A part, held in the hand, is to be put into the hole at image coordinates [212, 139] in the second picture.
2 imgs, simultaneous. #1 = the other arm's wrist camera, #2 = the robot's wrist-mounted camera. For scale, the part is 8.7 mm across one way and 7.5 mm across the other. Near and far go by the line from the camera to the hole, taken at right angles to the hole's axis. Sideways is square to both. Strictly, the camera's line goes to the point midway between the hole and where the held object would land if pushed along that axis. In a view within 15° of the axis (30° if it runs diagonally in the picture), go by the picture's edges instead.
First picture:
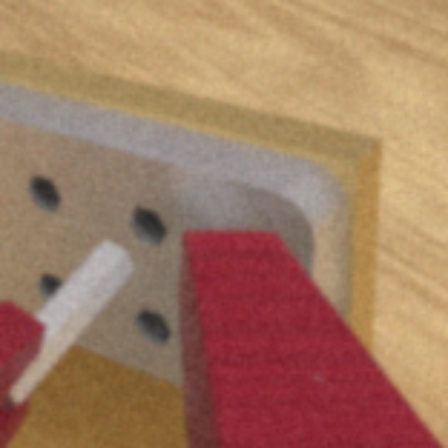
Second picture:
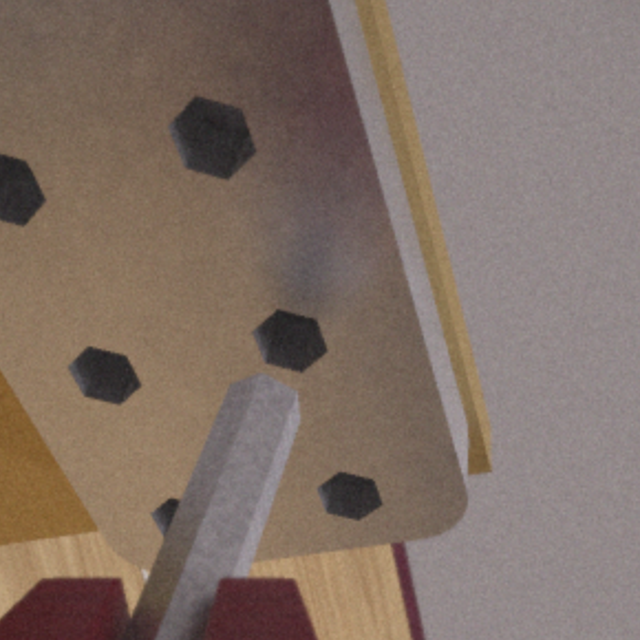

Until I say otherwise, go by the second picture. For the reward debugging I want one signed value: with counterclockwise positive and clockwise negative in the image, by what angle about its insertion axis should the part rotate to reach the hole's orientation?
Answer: 15°
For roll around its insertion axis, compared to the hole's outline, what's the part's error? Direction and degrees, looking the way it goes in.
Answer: Clockwise 15°
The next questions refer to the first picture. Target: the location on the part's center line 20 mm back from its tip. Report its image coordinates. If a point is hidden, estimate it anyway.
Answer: (57, 324)
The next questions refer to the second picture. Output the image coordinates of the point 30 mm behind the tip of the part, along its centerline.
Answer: (182, 619)
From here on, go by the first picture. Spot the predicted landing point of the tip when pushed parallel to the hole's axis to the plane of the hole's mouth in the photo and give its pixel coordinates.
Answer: (147, 231)
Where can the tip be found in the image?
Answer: (116, 258)
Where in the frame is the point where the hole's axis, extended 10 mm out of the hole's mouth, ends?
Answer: (13, 216)
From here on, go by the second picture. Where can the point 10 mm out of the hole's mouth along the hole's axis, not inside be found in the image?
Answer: (192, 183)
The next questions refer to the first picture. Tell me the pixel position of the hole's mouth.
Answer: (43, 193)
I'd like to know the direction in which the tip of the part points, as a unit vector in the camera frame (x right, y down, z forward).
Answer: [0.54, -0.51, 0.67]
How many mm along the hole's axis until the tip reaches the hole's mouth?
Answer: 10.9 mm
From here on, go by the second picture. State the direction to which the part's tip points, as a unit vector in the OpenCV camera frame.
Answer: [0.17, -0.71, 0.69]
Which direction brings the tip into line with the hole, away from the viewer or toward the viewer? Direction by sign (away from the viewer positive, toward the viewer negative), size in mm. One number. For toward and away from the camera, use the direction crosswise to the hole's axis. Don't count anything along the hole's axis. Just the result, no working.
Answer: -21.3
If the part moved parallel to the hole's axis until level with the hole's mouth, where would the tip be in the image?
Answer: (280, 343)
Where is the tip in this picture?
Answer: (266, 399)
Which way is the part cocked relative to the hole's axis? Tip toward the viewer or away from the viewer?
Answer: toward
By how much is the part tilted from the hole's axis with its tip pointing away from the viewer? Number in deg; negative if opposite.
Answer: -6
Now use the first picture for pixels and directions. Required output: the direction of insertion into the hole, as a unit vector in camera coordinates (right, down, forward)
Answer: [0.59, -0.39, 0.71]
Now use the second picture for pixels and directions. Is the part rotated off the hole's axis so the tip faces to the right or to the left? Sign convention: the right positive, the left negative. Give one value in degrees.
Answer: +4
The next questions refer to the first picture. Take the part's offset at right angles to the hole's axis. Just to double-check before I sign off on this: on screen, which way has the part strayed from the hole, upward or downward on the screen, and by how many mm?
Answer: Downward, 18.7 mm
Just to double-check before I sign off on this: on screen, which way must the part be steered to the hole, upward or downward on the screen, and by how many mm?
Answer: Upward, 18.7 mm
